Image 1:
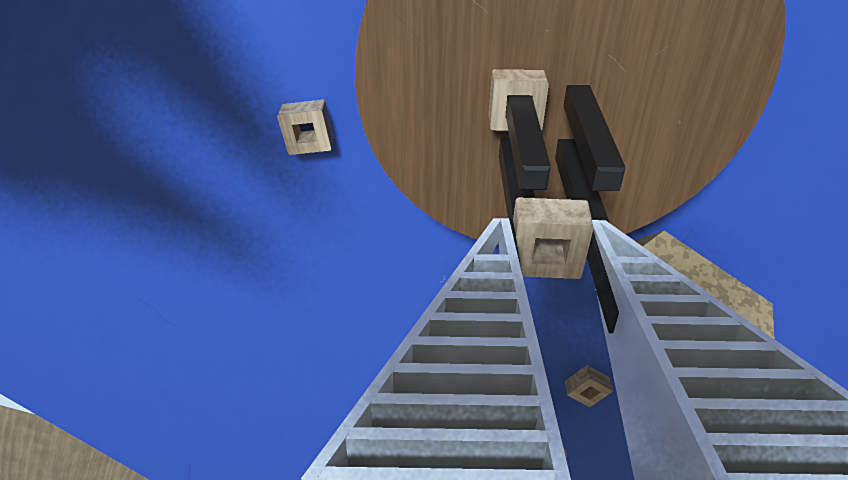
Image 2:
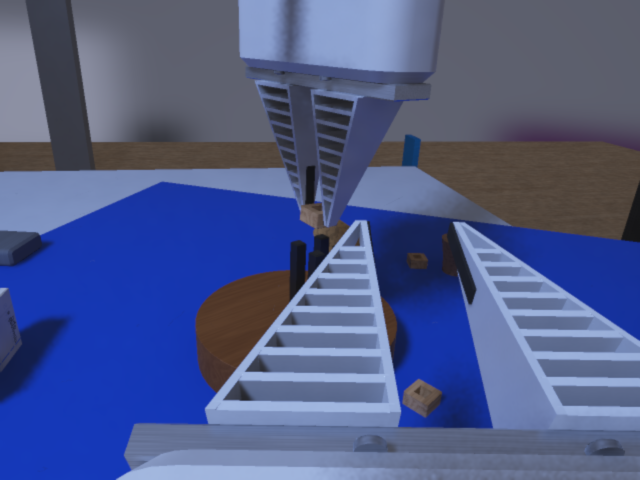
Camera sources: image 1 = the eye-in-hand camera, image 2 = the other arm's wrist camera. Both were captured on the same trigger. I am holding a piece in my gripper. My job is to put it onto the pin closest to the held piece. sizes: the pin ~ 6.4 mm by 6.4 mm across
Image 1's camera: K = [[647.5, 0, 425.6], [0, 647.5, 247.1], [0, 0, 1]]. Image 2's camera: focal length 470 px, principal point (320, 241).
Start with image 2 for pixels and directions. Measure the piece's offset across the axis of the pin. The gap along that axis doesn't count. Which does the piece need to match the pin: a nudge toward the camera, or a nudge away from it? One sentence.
It needs a nudge toward the camera.
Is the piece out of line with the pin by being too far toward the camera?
No
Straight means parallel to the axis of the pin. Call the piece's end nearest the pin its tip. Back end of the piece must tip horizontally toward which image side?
Left
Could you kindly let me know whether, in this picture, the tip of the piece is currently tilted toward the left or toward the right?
The tip is tilted toward the left.
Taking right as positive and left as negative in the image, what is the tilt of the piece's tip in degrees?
-4°
